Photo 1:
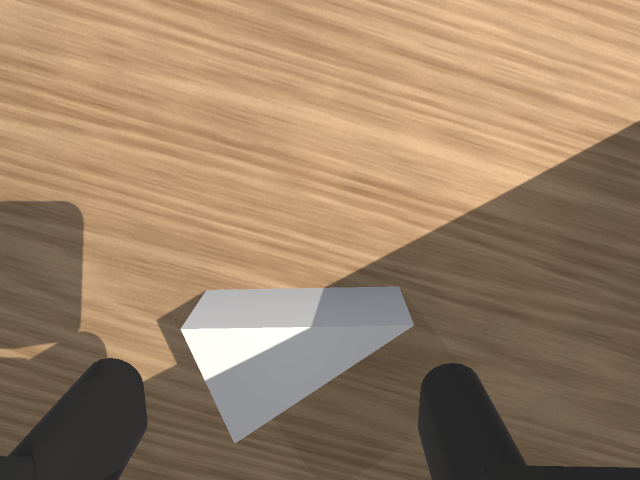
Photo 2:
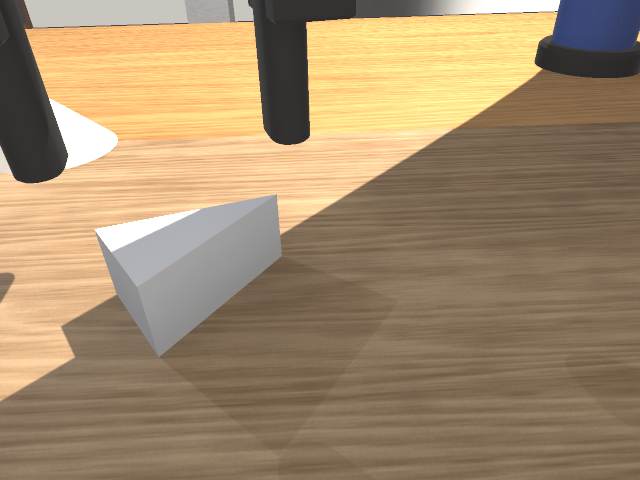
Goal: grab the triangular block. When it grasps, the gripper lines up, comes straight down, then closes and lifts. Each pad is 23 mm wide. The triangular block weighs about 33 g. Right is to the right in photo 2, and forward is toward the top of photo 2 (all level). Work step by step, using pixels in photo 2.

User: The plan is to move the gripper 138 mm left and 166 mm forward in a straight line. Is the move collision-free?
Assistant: Path of the gripper's tip: (172, 149) to (20, 46)
Height above the table: 56 mm to 56 mm
Nothing is in the way.
Answer: Yes.
